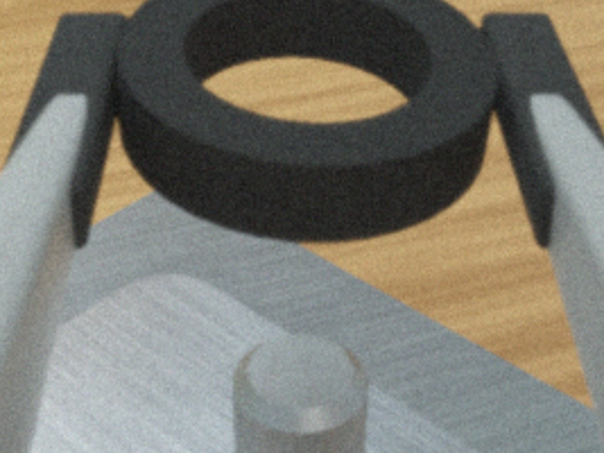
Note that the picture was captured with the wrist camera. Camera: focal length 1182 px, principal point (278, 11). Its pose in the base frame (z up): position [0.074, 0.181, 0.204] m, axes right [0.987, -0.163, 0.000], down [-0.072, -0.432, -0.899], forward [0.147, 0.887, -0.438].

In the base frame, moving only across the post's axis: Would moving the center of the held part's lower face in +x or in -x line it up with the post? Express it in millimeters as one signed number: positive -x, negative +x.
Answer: -0.2

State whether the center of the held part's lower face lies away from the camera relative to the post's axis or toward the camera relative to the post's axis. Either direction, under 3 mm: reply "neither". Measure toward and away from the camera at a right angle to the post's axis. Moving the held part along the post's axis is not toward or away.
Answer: neither

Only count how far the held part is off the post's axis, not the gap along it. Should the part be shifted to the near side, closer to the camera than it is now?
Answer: No

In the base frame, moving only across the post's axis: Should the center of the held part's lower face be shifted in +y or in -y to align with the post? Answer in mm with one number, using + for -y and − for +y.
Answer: -0.7

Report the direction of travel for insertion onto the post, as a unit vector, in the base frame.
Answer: [0.00, 0.00, -1.00]

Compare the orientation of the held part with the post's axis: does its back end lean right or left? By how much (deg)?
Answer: 3° right

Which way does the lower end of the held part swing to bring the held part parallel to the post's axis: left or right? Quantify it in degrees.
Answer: 3° right

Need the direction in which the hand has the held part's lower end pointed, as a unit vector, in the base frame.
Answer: [-0.04, 0.08, -1.00]

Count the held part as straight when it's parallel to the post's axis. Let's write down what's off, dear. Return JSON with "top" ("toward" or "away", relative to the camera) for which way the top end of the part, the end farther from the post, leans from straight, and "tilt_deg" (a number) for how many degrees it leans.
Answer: {"top": "toward", "tilt_deg": 4}

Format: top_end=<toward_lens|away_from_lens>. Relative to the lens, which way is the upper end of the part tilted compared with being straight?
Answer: top_end=toward_lens
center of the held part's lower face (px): (302, 122)
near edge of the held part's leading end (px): (300, 244)
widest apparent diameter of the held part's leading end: 366 px
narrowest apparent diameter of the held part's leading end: 215 px
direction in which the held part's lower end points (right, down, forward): [-0.06, 0.86, 0.50]
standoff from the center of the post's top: 37.0 mm
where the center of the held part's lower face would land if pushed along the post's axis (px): (299, 374)
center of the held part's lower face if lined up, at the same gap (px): (303, 119)
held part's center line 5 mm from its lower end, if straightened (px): (302, 83)
